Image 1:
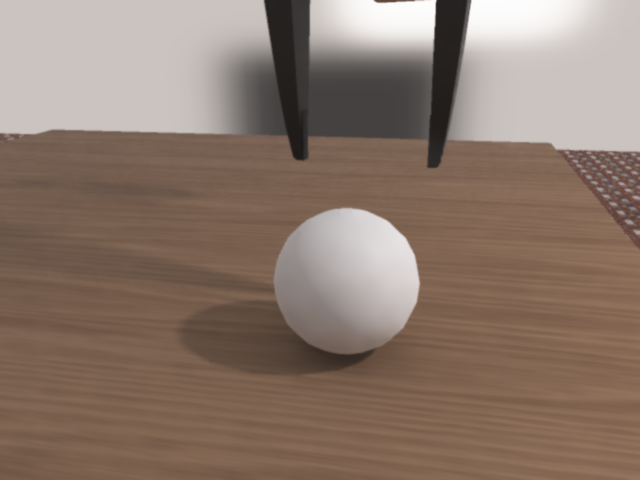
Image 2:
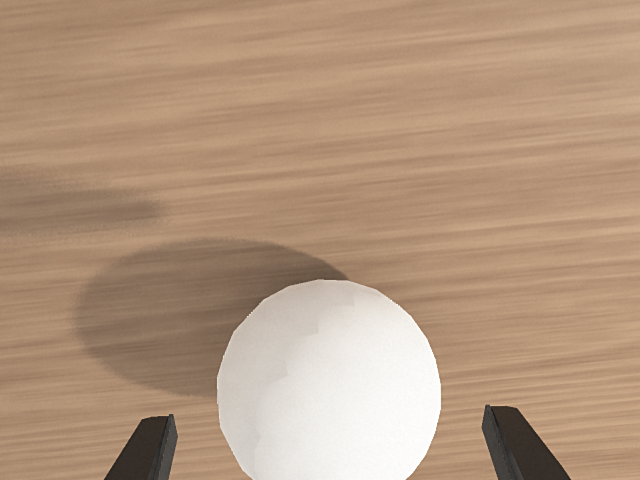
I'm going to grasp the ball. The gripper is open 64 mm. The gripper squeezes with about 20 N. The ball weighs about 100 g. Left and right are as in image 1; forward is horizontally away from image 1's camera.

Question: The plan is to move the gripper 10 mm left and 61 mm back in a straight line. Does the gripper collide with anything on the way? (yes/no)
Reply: no
